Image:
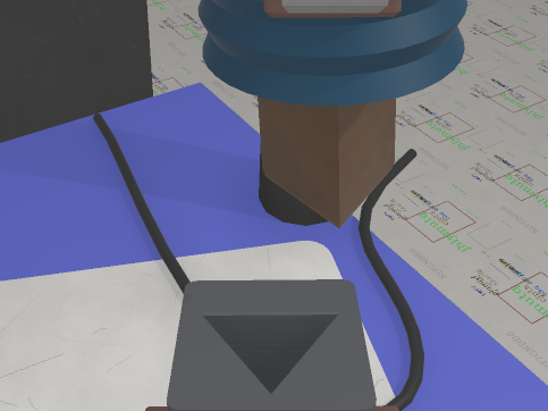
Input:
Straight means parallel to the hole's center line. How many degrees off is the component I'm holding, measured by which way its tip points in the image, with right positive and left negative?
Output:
2°

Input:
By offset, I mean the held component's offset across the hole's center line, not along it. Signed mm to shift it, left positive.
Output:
8.7 mm

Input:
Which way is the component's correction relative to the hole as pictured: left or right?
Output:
Left

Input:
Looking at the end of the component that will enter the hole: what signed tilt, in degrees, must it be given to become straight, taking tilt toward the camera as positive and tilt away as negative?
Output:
2°

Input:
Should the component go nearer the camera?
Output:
Yes

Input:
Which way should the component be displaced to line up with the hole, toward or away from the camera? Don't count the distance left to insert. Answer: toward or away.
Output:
toward
